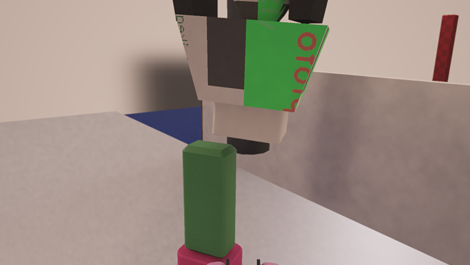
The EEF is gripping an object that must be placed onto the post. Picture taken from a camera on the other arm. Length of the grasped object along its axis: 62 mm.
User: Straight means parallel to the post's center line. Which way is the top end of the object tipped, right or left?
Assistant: It's tipped right.
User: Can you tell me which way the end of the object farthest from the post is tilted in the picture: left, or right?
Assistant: Right
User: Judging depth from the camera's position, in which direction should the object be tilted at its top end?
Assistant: Away from the camera's position
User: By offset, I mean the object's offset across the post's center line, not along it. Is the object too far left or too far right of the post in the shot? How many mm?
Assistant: Right, 14.1 mm
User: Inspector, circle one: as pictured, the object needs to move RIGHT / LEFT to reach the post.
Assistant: Left
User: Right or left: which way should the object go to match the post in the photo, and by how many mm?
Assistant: Left, 14.1 mm
